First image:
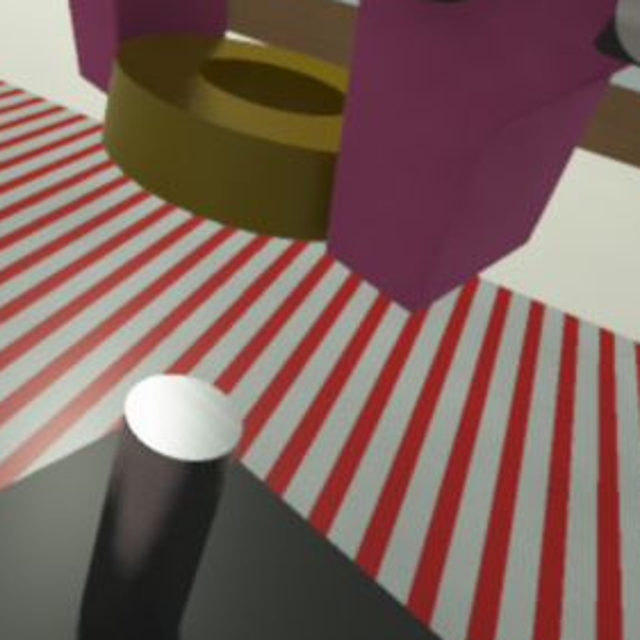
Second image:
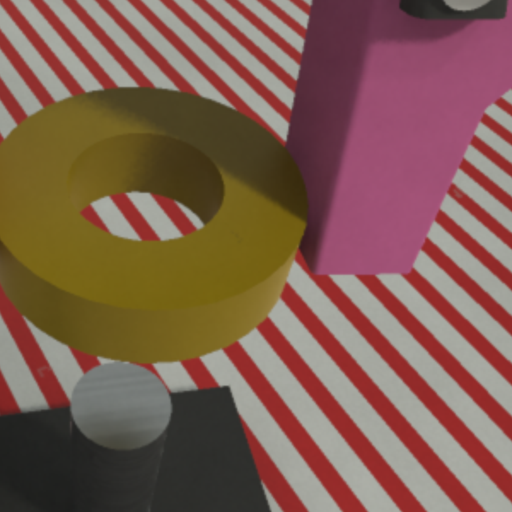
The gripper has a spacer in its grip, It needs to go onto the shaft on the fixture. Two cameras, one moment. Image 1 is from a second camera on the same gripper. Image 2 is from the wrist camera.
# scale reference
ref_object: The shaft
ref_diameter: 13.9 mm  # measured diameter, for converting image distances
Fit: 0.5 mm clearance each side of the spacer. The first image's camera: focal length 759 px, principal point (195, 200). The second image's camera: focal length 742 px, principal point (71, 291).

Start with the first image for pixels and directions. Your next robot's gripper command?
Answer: It's lined up and straight, so guide it straight on.
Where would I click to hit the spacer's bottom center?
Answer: (253, 163)
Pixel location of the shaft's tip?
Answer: (184, 414)
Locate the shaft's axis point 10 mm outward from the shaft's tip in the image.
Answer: (203, 347)
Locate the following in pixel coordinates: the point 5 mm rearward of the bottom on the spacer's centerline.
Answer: (266, 116)
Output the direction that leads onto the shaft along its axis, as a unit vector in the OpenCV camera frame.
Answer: [-0.21, 0.88, 0.43]
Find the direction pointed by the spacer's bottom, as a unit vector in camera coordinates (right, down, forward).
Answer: [-0.21, 0.88, 0.43]
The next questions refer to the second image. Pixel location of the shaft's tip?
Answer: (120, 404)
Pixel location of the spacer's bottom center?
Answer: (138, 242)
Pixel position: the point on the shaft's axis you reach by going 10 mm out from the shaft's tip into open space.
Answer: (125, 363)
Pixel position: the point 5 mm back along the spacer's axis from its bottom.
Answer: (142, 207)
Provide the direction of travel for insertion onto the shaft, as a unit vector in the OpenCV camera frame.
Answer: [-0.01, 0.63, 0.78]
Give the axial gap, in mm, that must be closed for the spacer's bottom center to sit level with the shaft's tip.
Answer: 32.8 mm
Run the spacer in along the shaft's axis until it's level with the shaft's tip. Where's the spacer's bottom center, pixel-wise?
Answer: (120, 404)
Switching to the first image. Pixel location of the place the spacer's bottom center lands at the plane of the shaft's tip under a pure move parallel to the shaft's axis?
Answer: (184, 414)
